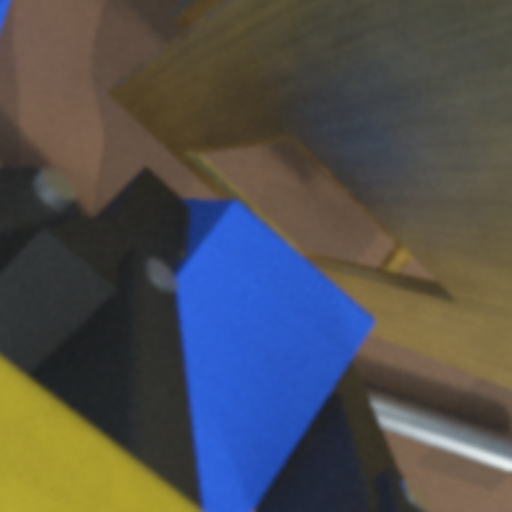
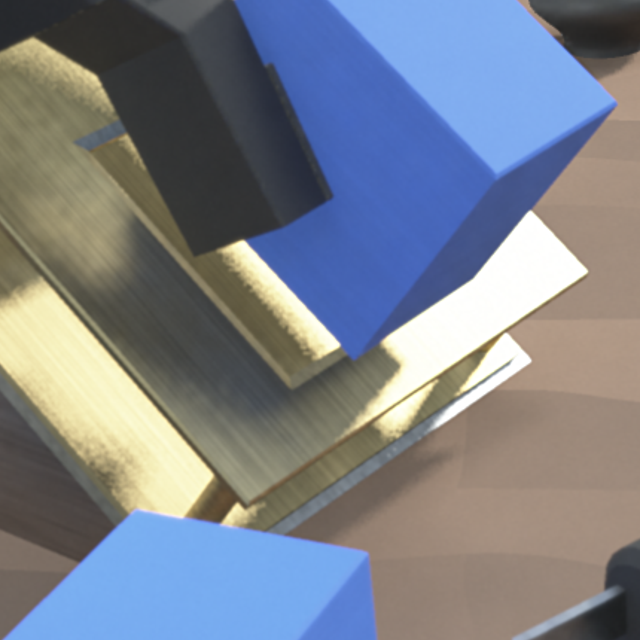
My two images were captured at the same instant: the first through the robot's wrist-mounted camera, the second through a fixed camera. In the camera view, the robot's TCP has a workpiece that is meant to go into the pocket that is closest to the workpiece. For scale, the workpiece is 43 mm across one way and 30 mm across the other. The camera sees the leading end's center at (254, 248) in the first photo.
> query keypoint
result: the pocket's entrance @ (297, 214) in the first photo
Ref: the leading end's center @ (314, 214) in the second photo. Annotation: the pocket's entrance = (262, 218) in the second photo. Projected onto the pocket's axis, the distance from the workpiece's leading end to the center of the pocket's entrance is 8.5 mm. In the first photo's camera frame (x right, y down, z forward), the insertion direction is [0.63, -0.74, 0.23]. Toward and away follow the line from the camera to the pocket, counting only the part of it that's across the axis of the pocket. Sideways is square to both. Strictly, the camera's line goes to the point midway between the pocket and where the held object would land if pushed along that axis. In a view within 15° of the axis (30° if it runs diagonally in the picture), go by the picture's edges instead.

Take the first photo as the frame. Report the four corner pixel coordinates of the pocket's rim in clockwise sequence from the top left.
(193, 157), (295, 144), (441, 292), (299, 257)
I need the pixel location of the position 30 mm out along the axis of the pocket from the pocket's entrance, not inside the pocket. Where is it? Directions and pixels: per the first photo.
(189, 352)
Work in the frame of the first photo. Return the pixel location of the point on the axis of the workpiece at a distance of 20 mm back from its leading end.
(187, 339)
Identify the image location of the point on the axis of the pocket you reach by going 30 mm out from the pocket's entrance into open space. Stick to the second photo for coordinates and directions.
(346, 88)
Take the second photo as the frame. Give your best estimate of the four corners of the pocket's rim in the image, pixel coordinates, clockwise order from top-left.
(90, 147), (236, 77), (428, 287), (291, 373)
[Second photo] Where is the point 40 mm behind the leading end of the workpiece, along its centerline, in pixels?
(445, 26)
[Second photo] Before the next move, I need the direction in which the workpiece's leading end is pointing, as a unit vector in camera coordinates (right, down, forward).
[-0.41, 0.55, 0.73]
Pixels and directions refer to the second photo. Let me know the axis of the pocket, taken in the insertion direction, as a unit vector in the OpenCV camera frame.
[-0.38, 0.53, 0.75]
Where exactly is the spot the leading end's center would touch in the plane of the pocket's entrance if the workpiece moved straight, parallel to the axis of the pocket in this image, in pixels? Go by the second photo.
(290, 248)
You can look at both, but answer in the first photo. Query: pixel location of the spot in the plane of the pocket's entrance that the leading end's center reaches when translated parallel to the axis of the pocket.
(282, 213)
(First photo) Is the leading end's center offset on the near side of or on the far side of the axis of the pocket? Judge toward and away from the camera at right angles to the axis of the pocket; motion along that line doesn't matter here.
Far side
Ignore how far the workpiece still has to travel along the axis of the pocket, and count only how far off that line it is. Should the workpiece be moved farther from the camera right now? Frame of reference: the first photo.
No
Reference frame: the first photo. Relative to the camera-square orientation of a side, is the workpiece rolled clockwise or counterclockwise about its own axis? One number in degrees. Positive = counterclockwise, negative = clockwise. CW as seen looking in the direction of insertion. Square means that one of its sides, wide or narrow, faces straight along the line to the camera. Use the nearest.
-21
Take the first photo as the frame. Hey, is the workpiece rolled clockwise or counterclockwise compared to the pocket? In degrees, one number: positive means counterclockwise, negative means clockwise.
+1
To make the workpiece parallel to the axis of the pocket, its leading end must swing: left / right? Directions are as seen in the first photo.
Right
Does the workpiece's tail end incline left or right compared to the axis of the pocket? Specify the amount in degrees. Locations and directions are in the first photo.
Right, 2°
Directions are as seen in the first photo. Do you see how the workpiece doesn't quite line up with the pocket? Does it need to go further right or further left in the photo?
It needs to go further right.
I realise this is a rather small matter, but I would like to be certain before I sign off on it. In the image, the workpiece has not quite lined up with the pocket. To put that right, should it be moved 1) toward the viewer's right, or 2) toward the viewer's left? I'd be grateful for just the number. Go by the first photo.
1
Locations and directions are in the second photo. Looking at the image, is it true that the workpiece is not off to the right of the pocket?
No
